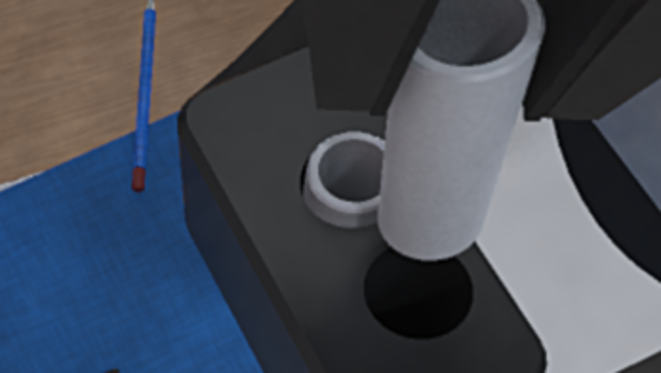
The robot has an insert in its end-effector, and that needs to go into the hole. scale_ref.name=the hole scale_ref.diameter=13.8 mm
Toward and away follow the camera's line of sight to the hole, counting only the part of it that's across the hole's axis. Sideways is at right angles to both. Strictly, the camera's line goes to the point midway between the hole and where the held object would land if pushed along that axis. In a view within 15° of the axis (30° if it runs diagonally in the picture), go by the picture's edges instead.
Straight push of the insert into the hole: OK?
No. Tilt the insert's rear end 9° right, pivoting on its tip. Move the insert 2.8 mm right and 5.5 mm towards the camera. Then push it straight in.
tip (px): (430, 215)
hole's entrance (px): (418, 289)
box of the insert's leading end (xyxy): [378, 174, 484, 259]
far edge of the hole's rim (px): (440, 247)
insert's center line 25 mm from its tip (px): (464, 48)
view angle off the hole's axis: 29°
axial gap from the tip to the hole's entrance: 7.3 mm
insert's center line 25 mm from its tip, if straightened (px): (505, 62)
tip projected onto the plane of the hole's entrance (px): (415, 246)
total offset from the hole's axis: 6.2 mm
